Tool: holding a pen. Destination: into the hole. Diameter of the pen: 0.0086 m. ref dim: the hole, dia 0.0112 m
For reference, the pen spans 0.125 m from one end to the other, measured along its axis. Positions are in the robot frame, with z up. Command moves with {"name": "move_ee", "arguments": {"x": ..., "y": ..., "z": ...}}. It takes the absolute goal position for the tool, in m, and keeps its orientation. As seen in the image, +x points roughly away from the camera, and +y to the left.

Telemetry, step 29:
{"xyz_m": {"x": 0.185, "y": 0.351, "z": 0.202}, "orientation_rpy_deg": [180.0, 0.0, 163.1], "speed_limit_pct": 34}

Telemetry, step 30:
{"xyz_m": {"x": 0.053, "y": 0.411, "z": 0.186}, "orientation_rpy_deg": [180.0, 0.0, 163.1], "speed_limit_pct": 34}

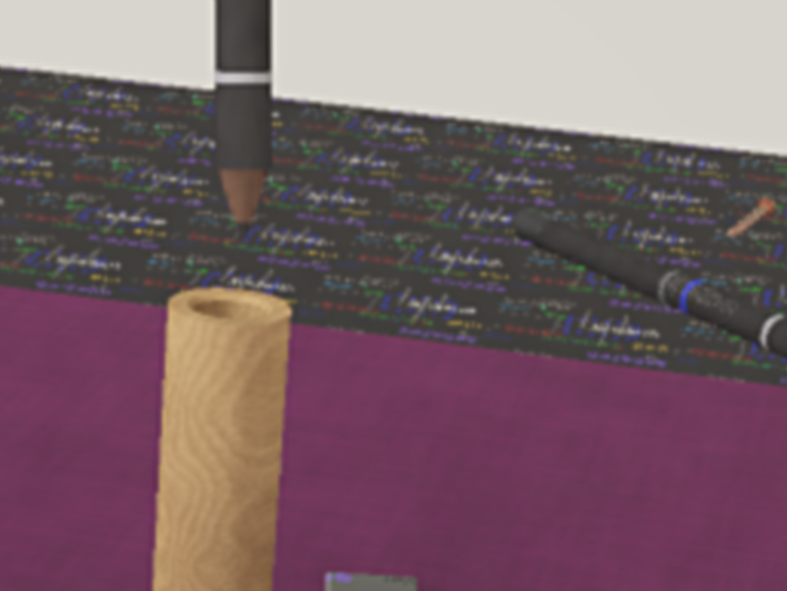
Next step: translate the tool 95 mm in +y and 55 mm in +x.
{"name": "move_ee", "arguments": {"x": 0.108, "y": 0.506, "z": 0.186}}

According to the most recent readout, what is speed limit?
34%
